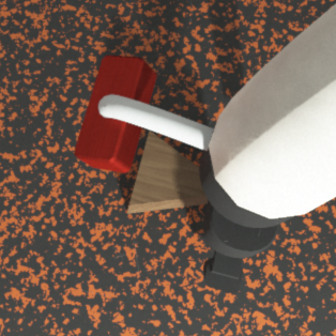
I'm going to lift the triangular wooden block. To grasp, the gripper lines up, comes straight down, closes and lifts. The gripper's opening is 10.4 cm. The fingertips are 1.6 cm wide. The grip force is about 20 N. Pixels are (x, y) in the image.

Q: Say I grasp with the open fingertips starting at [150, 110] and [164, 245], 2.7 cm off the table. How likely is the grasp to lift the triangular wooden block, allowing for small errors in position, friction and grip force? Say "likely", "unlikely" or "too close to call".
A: likely
